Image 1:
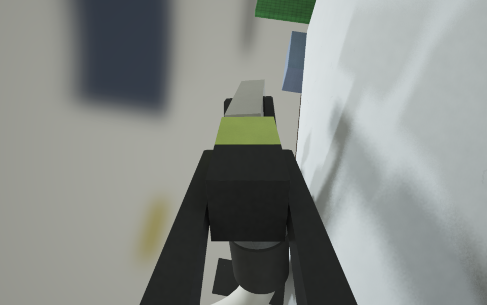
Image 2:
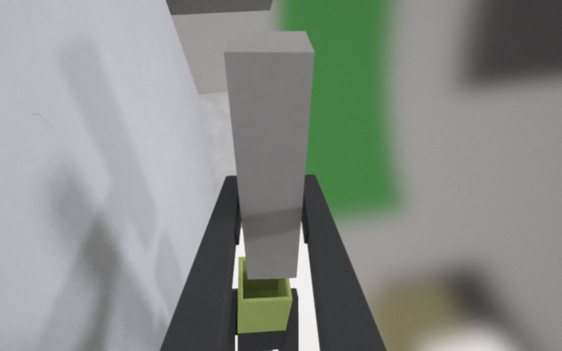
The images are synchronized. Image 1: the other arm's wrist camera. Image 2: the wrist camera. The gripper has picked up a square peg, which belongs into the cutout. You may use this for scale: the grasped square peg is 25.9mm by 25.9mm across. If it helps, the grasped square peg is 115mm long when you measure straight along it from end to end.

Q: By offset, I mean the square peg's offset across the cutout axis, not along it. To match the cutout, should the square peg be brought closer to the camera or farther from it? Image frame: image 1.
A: Closer
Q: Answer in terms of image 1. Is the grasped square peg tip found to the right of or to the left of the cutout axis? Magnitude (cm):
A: left, 0.28 cm
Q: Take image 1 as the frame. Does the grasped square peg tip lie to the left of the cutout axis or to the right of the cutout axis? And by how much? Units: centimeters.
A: left, 0.28 cm
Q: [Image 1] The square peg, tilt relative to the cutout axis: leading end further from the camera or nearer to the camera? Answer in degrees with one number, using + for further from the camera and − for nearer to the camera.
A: 0
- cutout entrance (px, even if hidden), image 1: (247, 140)
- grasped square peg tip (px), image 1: (243, 131)
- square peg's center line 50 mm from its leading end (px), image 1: (249, 109)
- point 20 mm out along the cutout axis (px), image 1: (247, 128)
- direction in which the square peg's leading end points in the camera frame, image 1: [-0.10, 0.46, -0.88]
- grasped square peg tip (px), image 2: (272, 258)
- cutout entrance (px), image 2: (263, 277)
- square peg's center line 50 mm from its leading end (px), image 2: (271, 191)
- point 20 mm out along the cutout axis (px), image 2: (266, 257)
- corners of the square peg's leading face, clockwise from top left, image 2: (250, 240), (293, 239), (296, 278), (247, 279)
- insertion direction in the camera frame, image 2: [-0.10, 0.79, 0.60]
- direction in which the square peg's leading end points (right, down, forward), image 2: [-0.01, 0.79, 0.62]
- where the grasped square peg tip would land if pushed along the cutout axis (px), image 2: (268, 282)
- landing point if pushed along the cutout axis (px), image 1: (243, 145)
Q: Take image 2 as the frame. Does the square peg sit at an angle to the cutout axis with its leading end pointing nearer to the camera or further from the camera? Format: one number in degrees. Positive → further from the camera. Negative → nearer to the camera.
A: +1
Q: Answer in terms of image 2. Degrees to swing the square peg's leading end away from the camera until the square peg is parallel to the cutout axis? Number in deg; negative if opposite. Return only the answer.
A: -1
